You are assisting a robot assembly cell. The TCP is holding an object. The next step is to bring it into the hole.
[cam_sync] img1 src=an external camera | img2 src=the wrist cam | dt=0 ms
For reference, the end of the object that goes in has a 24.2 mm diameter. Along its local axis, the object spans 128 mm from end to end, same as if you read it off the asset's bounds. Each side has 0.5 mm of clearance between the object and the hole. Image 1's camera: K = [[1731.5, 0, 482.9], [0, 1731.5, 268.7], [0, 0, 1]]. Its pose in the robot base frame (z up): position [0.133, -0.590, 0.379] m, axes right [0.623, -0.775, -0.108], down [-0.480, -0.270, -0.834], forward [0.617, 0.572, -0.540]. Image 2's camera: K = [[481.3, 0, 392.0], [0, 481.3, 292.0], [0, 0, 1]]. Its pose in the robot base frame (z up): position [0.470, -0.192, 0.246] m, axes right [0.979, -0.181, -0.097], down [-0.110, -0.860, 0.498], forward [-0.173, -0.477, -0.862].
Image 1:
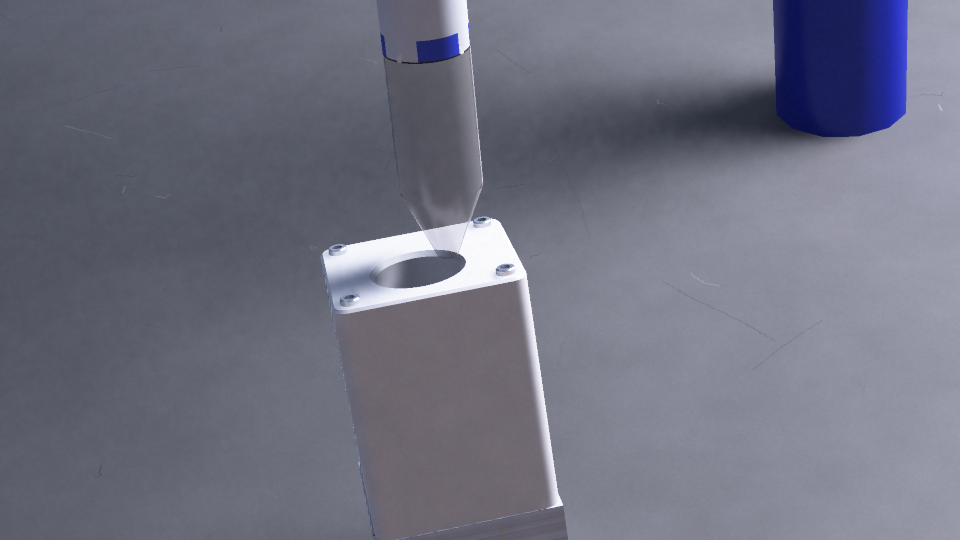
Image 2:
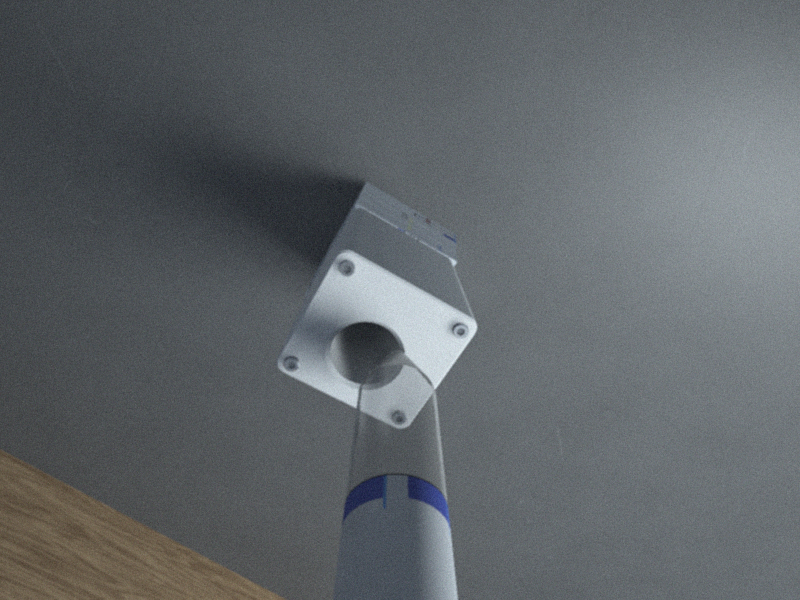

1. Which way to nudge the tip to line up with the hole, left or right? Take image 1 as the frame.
left
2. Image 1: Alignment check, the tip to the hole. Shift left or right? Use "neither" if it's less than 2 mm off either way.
left
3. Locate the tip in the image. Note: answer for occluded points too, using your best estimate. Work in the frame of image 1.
(448, 254)
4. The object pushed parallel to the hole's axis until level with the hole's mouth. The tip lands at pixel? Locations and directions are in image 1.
(448, 255)
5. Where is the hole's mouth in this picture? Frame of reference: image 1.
(417, 268)
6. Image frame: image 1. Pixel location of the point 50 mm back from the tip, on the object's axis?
(431, 94)
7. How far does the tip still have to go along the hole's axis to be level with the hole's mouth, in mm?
0.5 mm
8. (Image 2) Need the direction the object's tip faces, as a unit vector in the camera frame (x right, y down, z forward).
[0.01, -0.45, 0.89]
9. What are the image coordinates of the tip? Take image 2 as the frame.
(397, 357)
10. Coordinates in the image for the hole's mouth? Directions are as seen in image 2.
(365, 355)
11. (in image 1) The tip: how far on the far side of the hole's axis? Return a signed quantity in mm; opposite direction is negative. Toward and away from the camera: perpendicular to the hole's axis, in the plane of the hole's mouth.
+6.2
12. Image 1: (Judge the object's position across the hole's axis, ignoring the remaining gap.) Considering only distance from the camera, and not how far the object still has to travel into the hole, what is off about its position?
It is too far from the camera
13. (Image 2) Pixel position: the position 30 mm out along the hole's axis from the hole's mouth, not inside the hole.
(359, 404)
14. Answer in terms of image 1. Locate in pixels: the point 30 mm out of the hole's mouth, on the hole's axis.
(401, 170)
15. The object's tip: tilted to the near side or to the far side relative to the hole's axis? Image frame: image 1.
far side
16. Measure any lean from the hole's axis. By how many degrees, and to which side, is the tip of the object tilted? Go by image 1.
2.8° to the left
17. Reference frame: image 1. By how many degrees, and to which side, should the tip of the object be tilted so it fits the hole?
2.8° to the right
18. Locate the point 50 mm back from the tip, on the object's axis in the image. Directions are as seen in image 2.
(396, 466)
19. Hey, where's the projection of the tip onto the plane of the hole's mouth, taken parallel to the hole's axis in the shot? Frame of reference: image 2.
(397, 356)
